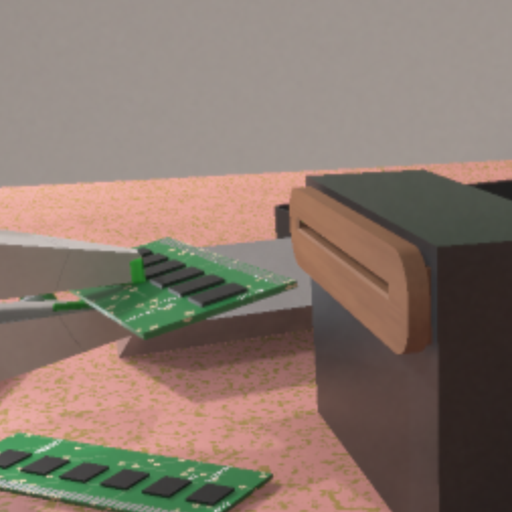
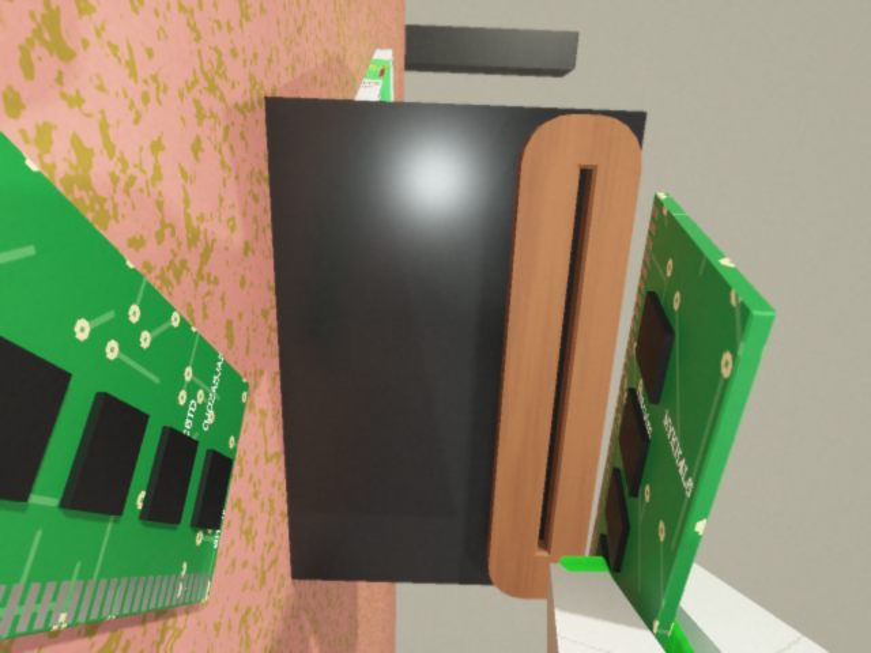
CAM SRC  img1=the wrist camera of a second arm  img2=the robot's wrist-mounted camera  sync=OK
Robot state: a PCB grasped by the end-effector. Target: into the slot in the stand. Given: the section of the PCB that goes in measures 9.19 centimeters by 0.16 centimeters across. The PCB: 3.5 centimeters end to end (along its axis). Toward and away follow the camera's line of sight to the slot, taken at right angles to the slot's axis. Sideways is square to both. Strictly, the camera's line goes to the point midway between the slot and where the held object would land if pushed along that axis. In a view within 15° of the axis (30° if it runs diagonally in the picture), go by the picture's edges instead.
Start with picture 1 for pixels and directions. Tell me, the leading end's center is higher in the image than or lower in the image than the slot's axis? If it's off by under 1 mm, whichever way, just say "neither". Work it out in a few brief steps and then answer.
Leading end at (224, 258), slot at (335, 252)
Gap along the axis ≈ 29.6 mm
Pushed straight in, it lands at (337, 249)
Its miss has a component of 2.7 px up in the image
Scale that way ≈ 3.85 px/mm
Offset = 2.7 / 3.85 = 0.7 mm
Answer: neither
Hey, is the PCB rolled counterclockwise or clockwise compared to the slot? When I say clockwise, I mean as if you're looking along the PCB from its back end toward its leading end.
counterclockwise
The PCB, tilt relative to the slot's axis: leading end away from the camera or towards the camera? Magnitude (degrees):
away, 9 deg
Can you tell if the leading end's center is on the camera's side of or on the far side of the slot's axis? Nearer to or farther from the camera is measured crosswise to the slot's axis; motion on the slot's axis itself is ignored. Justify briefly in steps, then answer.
Picture 1: leading end at (224, 258), slot at (335, 252)
Picture 2: leading end at (609, 464), slot at (562, 383)
Let g be the gap along the axis, d the offset away from picture 1's camera, and s the offset downward in picture 1
s ≈ -0.7 mm
In picture 1 it looks 28.2 mm out along the axis: 0.97 g + 0.24 d = 28.2
In picture 2 it looks 15.7 mm out along the axis: 0.45 g - 0.82 d - 0.35 s = 15.7
Solving: g = 29.7 mm, d = -2.5 mm
Answer: camera's side
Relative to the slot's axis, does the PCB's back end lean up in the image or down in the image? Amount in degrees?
down, 13 deg
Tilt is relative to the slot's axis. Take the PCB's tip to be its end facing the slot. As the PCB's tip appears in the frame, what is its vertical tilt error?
Tip tilted up
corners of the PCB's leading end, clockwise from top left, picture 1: (170, 237), (292, 278), (294, 285), (172, 242)
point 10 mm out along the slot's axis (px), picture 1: (298, 255)
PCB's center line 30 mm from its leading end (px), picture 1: (109, 295)
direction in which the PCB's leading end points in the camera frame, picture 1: [0.83, -0.36, 0.42]
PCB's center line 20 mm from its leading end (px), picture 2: (625, 567)
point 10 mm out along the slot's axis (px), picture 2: (574, 402)
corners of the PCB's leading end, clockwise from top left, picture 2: (651, 210), (664, 210), (584, 621), (576, 619)
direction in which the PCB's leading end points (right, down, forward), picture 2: [0.19, -0.46, 0.87]
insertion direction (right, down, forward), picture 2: [0.00, -0.28, 0.96]
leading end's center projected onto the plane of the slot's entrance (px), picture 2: (566, 393)
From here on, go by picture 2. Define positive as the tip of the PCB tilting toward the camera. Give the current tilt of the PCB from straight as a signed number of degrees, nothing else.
4
